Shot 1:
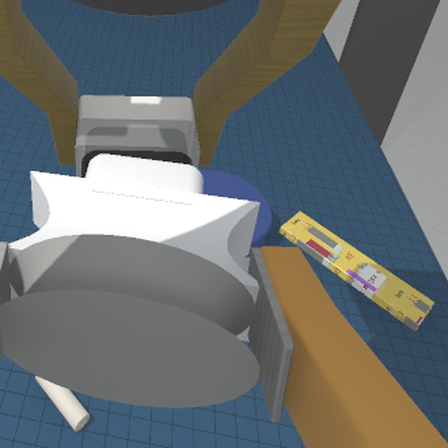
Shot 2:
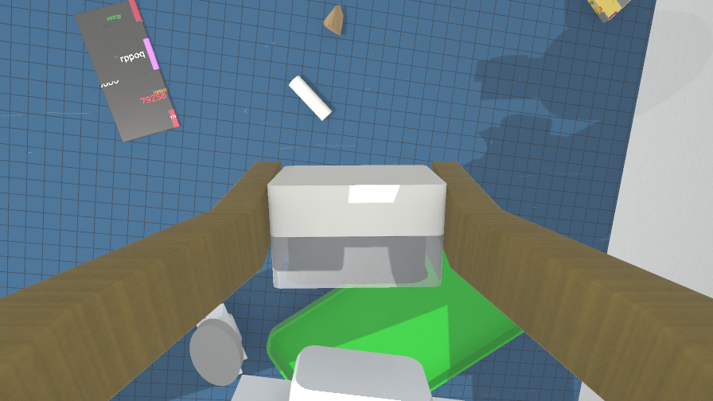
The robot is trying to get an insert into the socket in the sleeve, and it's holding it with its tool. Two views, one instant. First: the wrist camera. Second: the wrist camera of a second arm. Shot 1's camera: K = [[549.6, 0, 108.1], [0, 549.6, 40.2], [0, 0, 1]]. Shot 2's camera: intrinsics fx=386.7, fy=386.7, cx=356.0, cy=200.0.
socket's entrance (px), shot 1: (136, 174)
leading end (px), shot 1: (144, 181)
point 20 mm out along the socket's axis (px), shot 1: (138, 227)
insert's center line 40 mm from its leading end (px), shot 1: (125, 314)
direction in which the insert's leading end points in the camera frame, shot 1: [0.16, -0.50, 0.85]
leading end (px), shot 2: (363, 371)
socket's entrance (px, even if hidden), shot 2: (356, 264)
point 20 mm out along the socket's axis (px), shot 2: (356, 332)
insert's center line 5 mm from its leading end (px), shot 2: (359, 390)
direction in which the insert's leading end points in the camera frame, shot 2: [0.15, -0.97, -0.18]
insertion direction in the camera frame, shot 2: [0.00, -0.97, -0.26]
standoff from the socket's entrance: 18.4 mm
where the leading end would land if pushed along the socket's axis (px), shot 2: (363, 298)
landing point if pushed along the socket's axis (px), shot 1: (142, 134)

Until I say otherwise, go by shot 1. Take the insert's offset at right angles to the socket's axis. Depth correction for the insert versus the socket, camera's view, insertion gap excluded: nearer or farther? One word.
farther

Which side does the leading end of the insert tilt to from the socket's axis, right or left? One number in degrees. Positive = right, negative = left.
8.3

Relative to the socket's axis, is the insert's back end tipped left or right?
left

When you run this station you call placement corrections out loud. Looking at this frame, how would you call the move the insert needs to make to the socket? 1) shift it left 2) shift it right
1

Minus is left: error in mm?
2.5 mm

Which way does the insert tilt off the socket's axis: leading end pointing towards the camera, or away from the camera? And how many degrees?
away, 4.9°

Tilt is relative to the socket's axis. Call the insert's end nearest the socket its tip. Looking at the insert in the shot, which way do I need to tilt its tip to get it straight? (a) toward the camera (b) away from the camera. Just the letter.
a
